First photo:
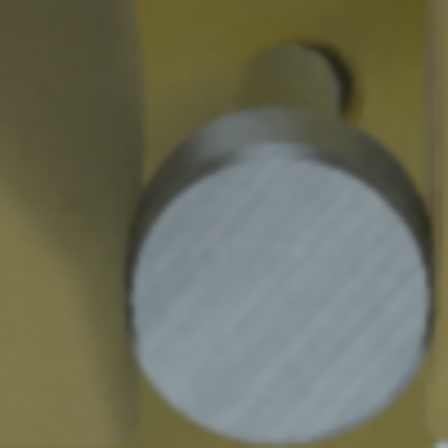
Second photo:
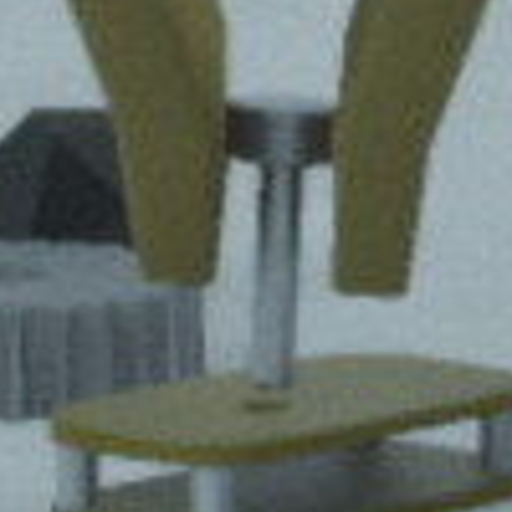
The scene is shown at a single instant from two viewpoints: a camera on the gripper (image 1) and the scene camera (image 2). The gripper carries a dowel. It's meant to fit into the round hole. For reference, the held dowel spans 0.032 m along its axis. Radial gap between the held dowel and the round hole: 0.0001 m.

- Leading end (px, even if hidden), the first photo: [286, 91]
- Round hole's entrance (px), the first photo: [303, 97]
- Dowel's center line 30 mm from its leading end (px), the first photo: [280, 285]
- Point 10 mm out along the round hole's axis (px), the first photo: [314, 155]
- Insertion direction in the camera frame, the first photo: [-0.05, -0.43, 0.90]
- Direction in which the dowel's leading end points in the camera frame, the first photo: [0.00, -0.42, 0.91]
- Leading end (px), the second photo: [271, 386]
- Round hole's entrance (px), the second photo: [263, 406]
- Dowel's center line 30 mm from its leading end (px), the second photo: [284, 120]
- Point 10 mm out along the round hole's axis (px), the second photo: [262, 318]
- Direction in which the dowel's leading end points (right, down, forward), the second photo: [-0.05, 0.93, 0.35]
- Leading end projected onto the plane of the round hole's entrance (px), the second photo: [271, 408]
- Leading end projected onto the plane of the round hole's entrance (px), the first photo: [284, 78]

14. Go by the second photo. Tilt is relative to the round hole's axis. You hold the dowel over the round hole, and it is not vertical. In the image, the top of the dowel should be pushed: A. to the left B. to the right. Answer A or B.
A

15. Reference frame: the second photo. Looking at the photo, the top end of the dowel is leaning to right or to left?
right

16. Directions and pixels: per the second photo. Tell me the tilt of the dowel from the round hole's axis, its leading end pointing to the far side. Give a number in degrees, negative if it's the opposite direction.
1

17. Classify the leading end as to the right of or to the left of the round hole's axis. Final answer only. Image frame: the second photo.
Right

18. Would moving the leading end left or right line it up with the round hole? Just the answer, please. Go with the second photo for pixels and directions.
Left

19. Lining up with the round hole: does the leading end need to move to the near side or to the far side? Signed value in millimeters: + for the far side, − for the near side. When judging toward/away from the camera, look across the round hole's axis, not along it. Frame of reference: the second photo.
1
